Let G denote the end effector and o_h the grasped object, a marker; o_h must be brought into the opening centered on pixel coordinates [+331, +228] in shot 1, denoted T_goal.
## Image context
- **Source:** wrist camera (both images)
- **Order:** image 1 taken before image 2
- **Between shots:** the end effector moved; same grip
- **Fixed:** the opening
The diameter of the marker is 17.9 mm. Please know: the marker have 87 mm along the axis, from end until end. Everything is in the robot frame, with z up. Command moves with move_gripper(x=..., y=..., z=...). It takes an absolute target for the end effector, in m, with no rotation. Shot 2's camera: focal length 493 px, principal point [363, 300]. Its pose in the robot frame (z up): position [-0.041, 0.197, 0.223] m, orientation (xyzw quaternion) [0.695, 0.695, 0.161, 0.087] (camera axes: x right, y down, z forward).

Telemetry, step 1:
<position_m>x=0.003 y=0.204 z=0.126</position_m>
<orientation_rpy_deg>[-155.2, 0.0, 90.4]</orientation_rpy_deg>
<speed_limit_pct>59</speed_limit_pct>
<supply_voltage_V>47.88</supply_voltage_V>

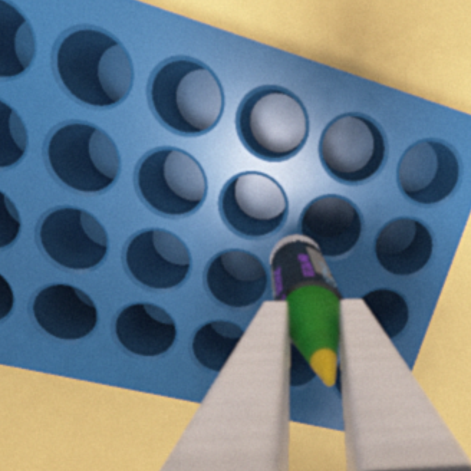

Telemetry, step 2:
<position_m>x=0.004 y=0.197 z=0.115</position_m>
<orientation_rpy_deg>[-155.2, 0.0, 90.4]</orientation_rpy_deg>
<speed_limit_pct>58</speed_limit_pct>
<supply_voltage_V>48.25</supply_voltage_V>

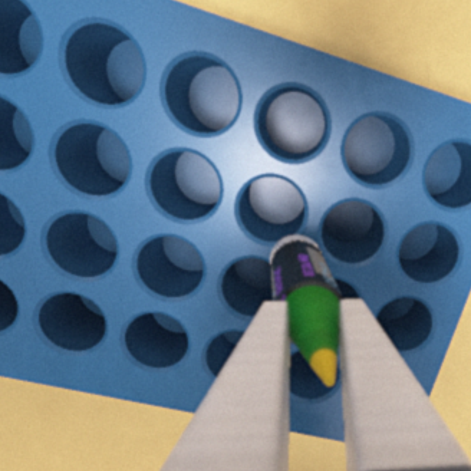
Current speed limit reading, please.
58%
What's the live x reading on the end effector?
0.004
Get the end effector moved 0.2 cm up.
move_gripper(x=0.004, y=0.197, z=0.117)
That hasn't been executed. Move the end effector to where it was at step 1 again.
move_gripper(x=0.003, y=0.204, z=0.126)
